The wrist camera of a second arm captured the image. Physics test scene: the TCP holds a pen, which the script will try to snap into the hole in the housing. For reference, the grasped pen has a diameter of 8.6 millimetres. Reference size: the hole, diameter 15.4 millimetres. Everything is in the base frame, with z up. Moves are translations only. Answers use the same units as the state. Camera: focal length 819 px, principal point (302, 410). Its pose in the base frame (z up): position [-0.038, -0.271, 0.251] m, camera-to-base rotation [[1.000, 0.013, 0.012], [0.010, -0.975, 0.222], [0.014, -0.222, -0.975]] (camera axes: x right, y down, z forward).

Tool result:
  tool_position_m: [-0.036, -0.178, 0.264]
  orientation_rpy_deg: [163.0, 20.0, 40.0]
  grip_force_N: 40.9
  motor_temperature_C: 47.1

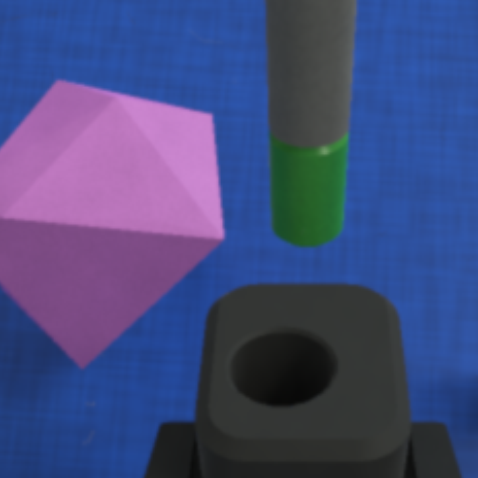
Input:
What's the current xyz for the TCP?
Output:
[-0.036, -0.178, 0.264]

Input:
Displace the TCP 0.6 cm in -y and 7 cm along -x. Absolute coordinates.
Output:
[-0.106, -0.184, 0.264]

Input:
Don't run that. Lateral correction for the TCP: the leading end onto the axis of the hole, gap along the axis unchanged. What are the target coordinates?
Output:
[-0.040, -0.175, 0.262]
